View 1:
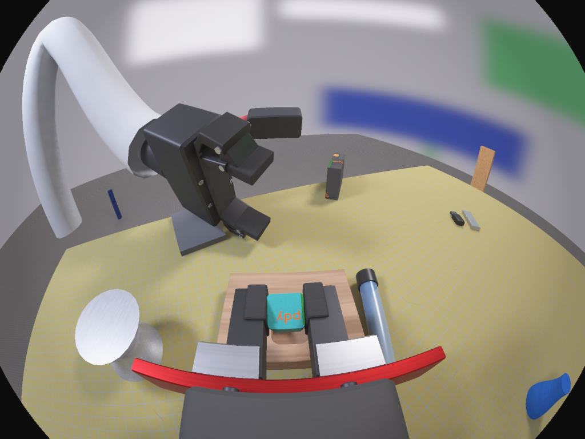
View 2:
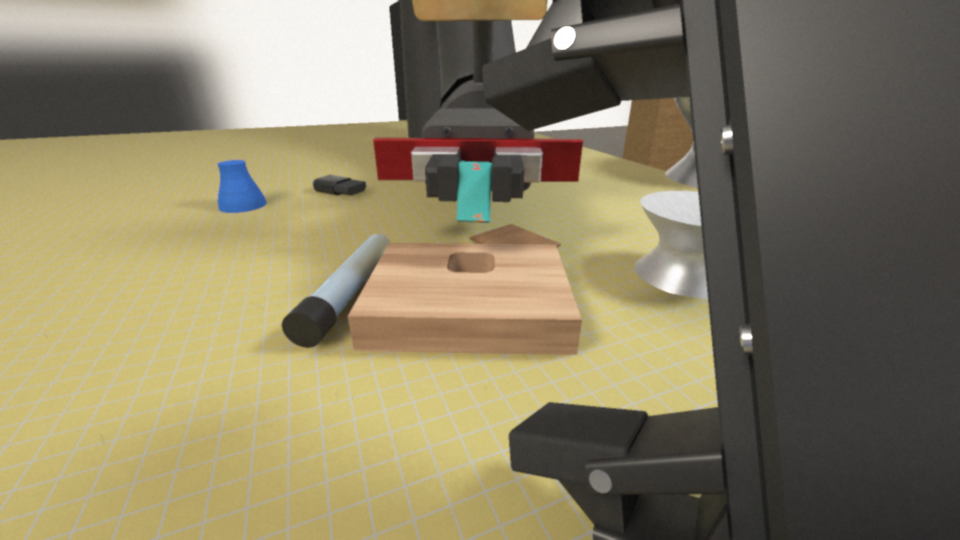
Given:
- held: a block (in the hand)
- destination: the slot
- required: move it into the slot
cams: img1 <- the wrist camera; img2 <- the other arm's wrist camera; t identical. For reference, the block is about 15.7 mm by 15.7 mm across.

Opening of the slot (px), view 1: [289, 327]
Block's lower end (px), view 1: [287, 318]
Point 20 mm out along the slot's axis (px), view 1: [289, 311]
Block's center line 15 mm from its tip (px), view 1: [286, 314]
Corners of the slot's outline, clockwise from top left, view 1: [271, 313], [306, 311], [309, 343], [271, 344]
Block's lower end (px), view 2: [473, 221]
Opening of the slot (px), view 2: [471, 262]
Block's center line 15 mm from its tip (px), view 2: [474, 190]
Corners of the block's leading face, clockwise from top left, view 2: [456, 220], [489, 221], [489, 223], [458, 221]
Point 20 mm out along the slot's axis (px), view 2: [470, 224]
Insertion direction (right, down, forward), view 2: [0.00, 0.89, 0.46]
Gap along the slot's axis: 19.7 mm
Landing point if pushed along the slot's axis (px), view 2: [473, 258]
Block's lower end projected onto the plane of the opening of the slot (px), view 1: [288, 333]
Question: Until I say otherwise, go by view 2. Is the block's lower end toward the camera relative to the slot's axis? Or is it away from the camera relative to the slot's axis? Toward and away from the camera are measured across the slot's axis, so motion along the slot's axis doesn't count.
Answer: Away
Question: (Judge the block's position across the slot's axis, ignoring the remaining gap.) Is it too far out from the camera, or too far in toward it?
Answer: Too far out from the camera, 3.9 mm.
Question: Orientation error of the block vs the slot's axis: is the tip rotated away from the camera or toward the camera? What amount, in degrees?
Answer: Toward, 23 degrees
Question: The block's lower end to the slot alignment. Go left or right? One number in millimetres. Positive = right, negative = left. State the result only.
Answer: -1.3
